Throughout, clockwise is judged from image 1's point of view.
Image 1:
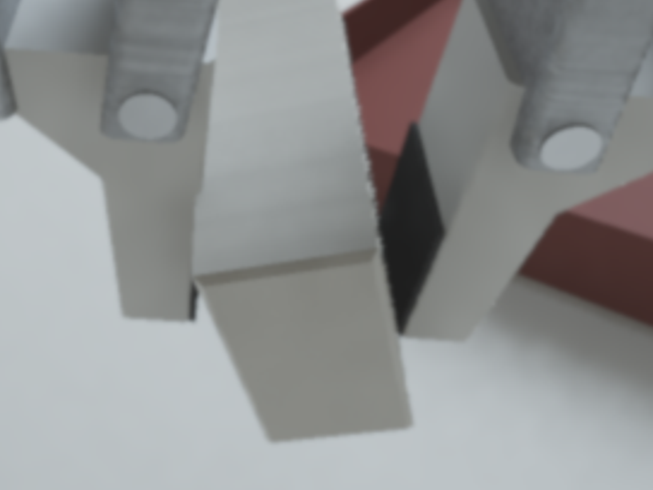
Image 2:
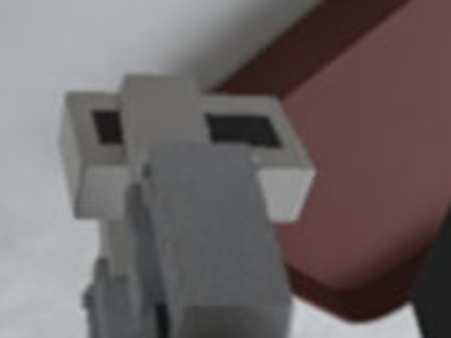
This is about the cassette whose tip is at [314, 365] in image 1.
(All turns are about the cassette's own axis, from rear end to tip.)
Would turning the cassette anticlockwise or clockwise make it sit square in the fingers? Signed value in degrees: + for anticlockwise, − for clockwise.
-20
